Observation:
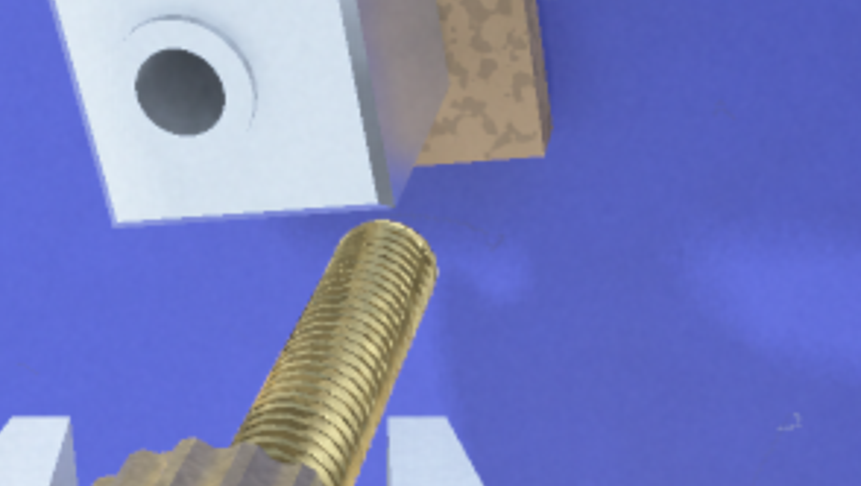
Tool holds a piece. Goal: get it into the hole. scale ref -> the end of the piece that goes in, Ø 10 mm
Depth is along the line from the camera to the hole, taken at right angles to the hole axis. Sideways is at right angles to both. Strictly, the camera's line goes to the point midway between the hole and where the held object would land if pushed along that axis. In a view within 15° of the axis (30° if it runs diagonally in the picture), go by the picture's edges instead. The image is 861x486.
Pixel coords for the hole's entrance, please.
(180, 92)

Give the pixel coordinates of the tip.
(387, 265)

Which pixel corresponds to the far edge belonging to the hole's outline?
(160, 128)

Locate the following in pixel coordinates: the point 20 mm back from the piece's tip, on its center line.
(337, 371)

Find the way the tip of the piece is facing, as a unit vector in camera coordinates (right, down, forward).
[0.23, -0.51, 0.83]

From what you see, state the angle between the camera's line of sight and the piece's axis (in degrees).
29

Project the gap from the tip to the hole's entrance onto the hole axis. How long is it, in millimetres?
35 mm

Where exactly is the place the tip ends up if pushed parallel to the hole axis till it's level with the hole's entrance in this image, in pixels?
(452, 113)

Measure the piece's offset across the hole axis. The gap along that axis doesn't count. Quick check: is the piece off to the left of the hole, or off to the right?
It's off to the right.

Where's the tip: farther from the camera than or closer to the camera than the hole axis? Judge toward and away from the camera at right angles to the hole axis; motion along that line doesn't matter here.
Closer

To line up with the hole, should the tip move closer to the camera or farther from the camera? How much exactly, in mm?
16 mm farther

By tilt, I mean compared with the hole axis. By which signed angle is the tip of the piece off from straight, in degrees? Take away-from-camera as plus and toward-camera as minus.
+2°

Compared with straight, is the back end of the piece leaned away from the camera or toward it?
Toward the camera
